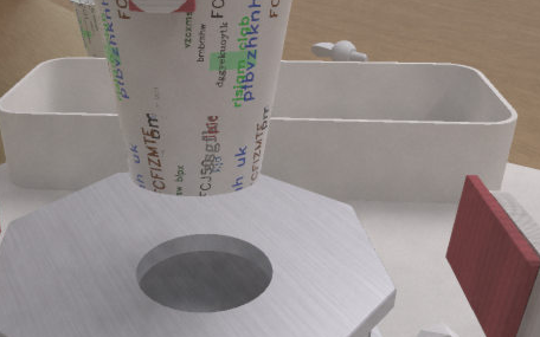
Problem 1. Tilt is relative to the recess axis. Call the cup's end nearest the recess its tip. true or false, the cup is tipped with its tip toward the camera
true
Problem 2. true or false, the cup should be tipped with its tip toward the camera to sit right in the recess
false
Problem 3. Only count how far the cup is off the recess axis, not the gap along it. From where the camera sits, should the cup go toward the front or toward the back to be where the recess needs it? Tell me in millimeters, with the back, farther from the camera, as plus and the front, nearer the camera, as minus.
-10.7 mm
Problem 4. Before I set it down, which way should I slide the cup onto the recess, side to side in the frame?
Right
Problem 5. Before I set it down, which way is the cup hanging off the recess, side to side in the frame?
Left
